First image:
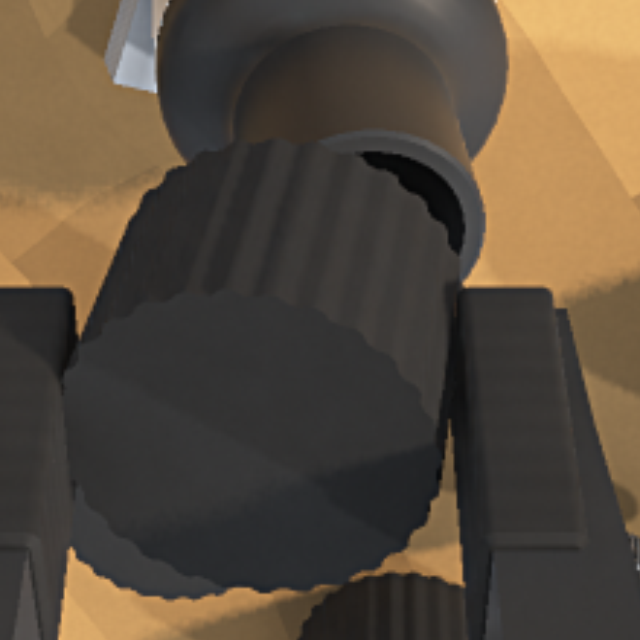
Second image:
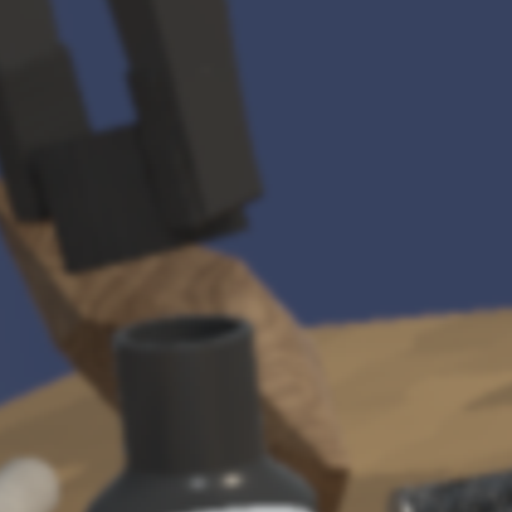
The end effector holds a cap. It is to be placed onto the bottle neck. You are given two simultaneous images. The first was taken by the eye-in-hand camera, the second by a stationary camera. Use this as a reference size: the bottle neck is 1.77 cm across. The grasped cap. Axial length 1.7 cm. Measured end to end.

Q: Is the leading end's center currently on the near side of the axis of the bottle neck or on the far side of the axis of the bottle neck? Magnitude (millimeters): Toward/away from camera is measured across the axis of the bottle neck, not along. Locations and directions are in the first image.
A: 3 mm to the near side
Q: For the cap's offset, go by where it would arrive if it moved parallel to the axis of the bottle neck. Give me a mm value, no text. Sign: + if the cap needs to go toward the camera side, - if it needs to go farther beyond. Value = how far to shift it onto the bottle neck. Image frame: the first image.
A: -3
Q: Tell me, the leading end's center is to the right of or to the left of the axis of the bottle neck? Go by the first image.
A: left
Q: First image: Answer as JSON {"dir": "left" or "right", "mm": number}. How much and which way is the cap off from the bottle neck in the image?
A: {"dir": "left", "mm": 6}
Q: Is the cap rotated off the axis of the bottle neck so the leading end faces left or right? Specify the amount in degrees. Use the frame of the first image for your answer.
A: 14° right
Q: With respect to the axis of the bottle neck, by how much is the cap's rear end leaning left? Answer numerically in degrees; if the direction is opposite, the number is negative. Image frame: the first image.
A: 14
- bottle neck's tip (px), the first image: (366, 236)
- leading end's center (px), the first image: (291, 287)
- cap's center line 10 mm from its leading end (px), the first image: (265, 380)
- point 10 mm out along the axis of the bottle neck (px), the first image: (383, 318)
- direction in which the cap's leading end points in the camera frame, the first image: [0.16, -0.51, 0.84]
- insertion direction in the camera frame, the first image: [-0.09, -0.50, 0.86]
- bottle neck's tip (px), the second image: (183, 329)
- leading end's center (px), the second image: (158, 252)
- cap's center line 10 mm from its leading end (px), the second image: (137, 175)
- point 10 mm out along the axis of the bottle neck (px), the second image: (176, 252)
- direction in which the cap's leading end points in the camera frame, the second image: [0.25, 0.97, 0.07]
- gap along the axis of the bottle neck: 9 mm
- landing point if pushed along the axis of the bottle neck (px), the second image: (164, 320)
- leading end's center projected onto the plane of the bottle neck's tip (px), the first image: (281, 215)
